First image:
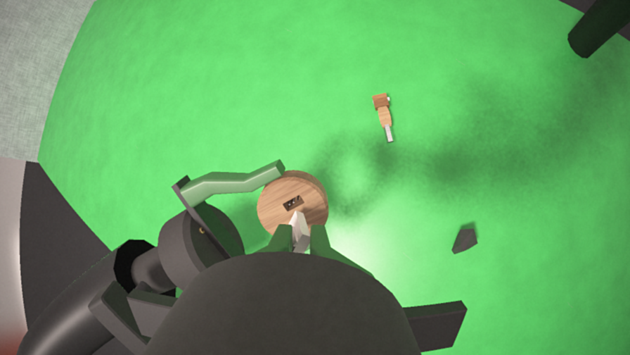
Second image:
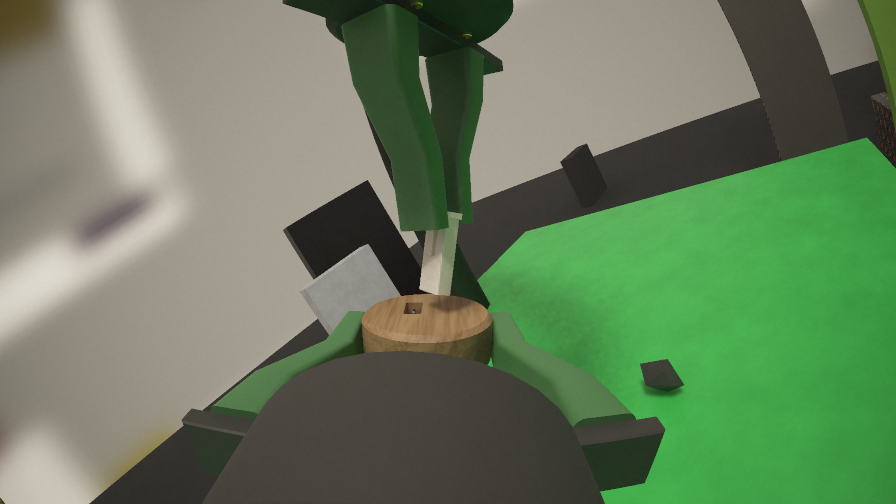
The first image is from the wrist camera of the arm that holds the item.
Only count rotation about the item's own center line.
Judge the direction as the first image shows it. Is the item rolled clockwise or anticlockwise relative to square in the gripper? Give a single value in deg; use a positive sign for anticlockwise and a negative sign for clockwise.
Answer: -25.5
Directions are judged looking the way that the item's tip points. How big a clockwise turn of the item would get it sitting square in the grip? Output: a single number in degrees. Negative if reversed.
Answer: -25.5
